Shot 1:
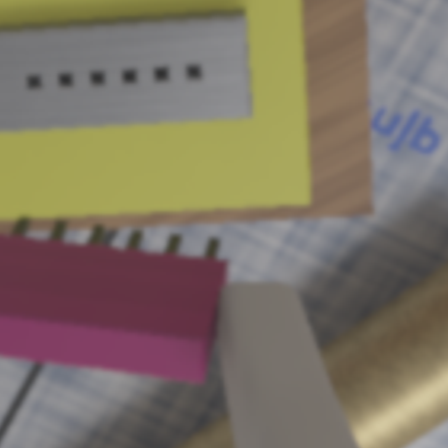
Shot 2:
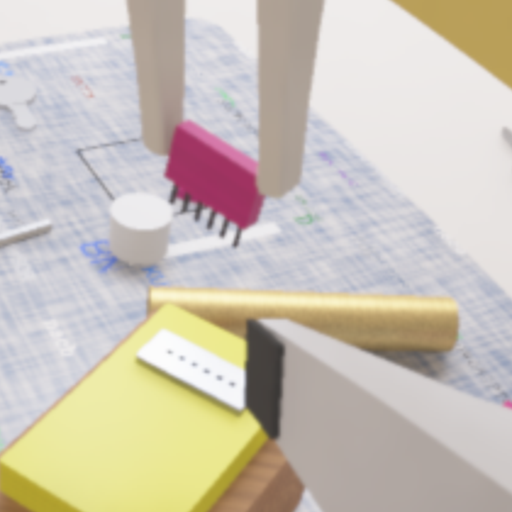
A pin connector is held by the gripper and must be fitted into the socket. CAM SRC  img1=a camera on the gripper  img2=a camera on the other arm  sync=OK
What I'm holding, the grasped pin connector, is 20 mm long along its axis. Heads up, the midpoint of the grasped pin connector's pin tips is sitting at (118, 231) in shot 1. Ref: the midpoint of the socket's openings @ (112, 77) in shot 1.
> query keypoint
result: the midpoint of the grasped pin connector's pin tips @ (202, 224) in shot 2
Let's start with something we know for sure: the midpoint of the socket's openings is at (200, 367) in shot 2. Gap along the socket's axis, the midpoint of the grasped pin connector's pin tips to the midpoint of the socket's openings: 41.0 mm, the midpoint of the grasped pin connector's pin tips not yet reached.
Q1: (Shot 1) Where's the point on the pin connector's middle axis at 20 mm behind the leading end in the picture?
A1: (72, 345)
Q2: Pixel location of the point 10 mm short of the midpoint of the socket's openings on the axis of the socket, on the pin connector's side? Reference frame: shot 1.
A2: (104, 115)
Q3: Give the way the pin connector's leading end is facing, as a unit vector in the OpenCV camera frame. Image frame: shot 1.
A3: [0.25, -0.52, 0.82]
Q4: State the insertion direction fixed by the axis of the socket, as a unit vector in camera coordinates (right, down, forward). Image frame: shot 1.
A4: [0.14, -0.50, 0.85]
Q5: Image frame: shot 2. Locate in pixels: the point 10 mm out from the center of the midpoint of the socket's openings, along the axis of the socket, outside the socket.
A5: (206, 336)
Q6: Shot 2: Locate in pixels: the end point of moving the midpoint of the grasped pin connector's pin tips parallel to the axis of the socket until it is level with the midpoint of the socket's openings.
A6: (181, 364)
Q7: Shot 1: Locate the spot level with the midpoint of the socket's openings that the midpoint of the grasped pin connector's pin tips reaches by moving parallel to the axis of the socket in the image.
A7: (149, 59)
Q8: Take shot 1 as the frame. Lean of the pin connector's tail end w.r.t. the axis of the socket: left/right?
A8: left
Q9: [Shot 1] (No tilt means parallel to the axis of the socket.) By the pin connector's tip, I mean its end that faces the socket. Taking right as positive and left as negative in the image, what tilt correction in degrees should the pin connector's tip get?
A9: -6°
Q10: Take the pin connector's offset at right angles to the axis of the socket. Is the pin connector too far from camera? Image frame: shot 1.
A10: No
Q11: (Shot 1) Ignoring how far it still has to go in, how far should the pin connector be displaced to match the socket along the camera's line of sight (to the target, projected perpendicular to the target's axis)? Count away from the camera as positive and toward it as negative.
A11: +3 mm
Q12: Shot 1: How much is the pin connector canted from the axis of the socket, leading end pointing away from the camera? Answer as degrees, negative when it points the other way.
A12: -3
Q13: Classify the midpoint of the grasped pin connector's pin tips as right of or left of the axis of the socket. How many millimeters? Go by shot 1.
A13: right, 4 mm
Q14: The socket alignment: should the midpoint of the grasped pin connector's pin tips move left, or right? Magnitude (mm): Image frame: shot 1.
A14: left, 4 mm
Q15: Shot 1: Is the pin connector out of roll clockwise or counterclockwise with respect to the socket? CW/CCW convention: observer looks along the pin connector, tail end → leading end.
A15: clockwise
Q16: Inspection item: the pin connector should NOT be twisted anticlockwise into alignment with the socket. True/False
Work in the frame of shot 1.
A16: False
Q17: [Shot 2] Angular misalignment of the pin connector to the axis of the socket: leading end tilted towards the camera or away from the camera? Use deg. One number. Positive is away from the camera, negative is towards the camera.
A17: 2
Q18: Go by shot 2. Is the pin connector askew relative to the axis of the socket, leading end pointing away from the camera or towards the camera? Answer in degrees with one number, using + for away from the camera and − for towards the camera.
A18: 2
